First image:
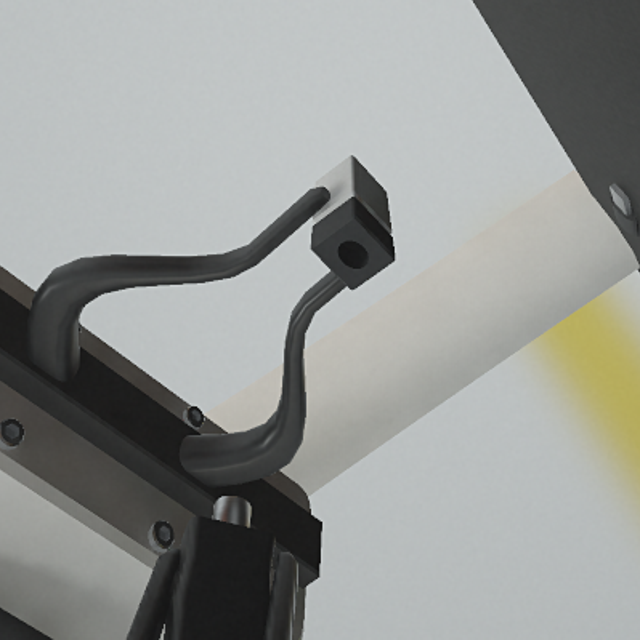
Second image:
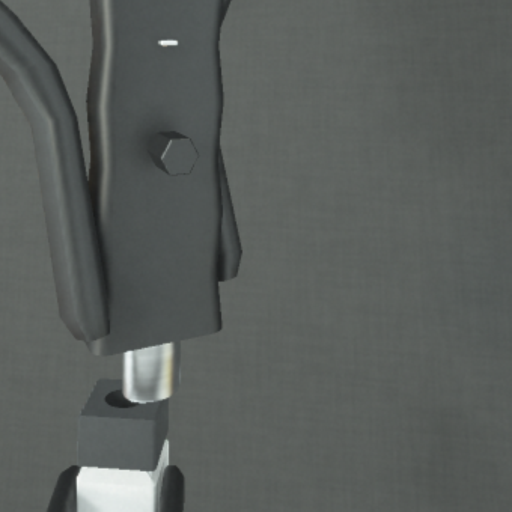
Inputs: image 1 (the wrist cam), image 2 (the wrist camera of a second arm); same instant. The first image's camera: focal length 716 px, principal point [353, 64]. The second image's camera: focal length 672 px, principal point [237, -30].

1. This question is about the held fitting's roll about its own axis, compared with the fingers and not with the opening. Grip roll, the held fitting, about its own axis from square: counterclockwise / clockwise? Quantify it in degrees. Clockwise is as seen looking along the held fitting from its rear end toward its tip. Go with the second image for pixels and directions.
19.0° clockwise
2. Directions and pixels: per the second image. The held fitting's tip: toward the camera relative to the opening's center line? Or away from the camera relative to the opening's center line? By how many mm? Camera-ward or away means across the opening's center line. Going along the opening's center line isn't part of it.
33 mm toward
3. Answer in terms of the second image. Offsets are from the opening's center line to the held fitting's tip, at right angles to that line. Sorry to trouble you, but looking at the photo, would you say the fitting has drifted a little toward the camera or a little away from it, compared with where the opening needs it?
toward
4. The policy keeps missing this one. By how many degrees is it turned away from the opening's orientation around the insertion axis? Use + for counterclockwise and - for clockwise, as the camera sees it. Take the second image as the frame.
30.4°
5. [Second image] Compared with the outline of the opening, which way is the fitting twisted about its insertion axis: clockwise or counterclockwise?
It's twisted counterclockwise.
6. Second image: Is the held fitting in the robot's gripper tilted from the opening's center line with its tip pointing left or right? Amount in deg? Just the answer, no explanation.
0.5° left
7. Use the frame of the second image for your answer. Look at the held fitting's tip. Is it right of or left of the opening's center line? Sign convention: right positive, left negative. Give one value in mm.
+3
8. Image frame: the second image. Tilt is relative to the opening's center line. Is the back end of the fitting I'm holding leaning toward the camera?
No.
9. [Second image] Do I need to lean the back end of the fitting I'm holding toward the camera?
Yes.
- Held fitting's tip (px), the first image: [233, 506]
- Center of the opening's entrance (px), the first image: [353, 254]
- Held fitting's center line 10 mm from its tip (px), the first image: [224, 573]
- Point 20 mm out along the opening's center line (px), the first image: [356, 340]
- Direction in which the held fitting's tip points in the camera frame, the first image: [-0.05, -0.29, 0.96]
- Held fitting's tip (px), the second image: [151, 389]
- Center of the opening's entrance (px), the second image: [125, 398]
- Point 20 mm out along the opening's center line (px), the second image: [126, 252]
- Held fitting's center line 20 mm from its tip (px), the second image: [154, 167]
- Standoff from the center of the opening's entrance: 20 mm
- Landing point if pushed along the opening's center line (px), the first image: [249, 400]
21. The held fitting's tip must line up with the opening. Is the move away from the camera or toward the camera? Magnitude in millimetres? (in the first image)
30 mm toward
